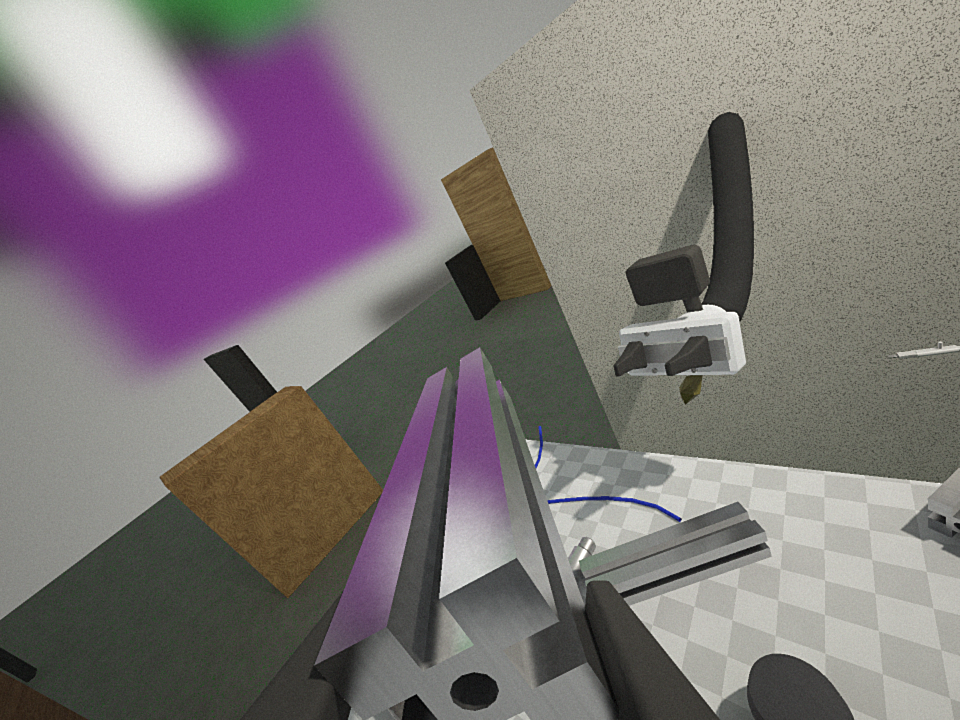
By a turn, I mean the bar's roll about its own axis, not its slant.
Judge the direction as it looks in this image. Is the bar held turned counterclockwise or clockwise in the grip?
counterclockwise

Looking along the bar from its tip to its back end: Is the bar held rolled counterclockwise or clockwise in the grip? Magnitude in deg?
31 degrees clockwise

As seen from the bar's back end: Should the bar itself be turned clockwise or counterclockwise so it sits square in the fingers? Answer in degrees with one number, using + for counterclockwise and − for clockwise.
-31

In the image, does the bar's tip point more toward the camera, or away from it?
away
